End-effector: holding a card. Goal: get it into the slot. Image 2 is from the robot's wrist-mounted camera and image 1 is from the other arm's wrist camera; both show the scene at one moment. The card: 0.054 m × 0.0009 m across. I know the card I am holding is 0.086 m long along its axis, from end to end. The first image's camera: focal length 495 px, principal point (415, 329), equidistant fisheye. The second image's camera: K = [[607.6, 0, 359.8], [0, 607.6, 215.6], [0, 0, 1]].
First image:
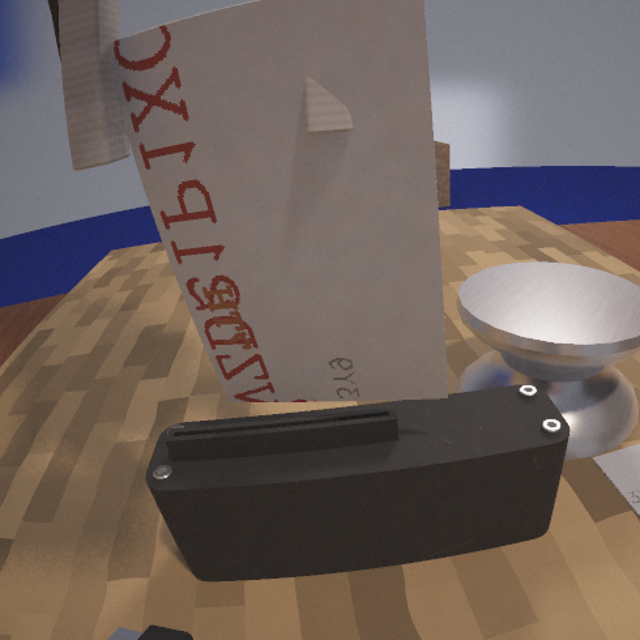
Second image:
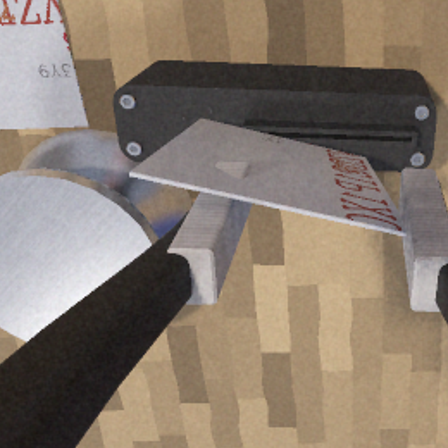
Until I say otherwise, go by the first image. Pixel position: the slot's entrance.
(278, 425)

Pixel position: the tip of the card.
(333, 400)

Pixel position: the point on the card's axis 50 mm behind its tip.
(284, 205)

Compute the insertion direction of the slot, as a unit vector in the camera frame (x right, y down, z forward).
[0.02, 0.89, 0.45]

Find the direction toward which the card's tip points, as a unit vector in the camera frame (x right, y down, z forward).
[0.08, 0.78, 0.63]

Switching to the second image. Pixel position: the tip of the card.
(284, 139)

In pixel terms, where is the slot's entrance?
(329, 136)

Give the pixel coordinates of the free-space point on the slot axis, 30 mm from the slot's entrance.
(325, 170)

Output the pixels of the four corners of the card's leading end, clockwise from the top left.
(205, 119), (361, 156), (360, 158), (205, 121)

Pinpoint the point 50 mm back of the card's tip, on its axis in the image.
(280, 169)

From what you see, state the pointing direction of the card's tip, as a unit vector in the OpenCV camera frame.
[-0.10, -0.27, 0.96]

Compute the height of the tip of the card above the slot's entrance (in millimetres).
6.0 mm

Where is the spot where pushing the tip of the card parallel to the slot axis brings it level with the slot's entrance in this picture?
(286, 133)

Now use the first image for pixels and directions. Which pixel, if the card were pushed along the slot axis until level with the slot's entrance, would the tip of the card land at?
(336, 420)

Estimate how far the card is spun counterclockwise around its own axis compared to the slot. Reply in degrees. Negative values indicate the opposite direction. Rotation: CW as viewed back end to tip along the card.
-12.8

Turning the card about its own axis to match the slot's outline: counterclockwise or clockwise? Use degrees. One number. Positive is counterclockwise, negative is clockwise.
12.8

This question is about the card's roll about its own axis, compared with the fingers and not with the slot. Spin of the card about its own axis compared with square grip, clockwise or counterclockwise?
Clockwise

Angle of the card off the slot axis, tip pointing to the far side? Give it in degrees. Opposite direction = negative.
10.7

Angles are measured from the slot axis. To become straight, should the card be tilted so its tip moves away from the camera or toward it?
It should be tilted so its tip moves toward the camera.

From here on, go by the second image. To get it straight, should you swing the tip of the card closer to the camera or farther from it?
closer
